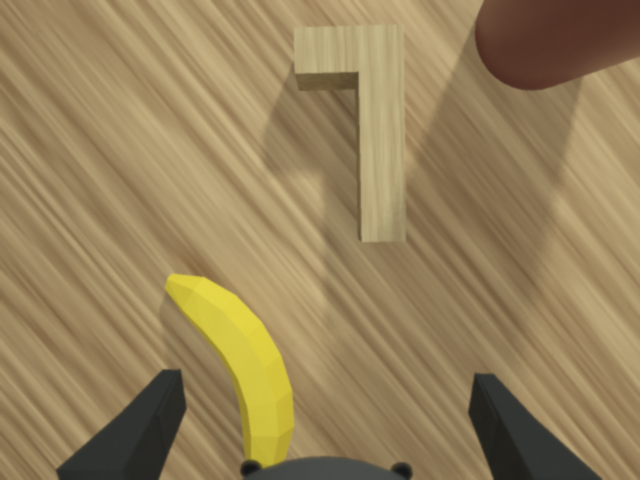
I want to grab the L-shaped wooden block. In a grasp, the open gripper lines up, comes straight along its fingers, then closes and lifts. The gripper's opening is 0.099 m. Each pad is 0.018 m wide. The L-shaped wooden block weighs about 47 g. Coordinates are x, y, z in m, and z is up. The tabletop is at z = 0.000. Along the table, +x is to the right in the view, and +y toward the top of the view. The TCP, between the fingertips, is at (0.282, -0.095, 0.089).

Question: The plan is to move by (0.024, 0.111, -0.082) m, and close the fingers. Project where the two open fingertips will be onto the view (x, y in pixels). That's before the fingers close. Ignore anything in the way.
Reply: (279, 118) and (470, 119)

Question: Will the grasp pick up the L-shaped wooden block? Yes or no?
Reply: Yes

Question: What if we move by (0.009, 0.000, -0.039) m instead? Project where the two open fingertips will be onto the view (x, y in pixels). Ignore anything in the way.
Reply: (234, 354) and (463, 357)

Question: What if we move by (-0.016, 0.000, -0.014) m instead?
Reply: (153, 374) and (415, 377)

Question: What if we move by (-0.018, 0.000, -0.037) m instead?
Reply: (171, 355) and (401, 358)

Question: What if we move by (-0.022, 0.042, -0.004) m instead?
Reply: (123, 266) and (404, 269)

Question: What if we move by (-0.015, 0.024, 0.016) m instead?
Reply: (117, 333) and (438, 336)

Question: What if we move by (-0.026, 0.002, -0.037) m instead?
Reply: (152, 349) and (382, 352)
